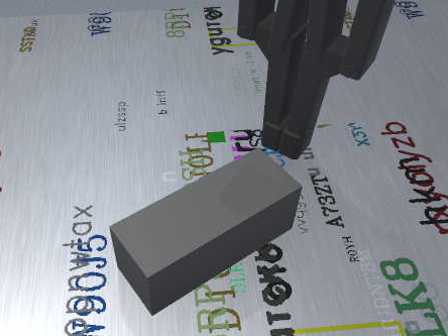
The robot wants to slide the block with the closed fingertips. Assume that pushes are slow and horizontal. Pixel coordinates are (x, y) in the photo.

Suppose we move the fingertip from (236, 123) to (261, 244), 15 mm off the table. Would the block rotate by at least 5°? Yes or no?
Yes
